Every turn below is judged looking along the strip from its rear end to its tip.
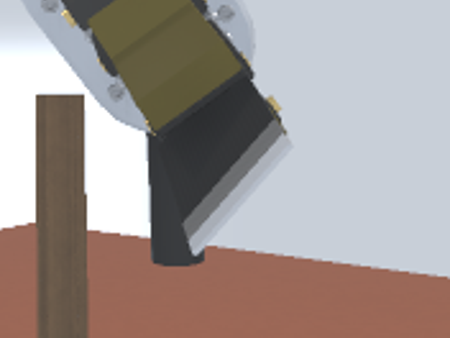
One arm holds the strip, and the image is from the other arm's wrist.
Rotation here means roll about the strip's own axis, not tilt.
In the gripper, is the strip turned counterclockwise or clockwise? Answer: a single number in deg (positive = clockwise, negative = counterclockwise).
17
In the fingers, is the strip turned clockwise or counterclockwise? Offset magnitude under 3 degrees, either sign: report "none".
clockwise
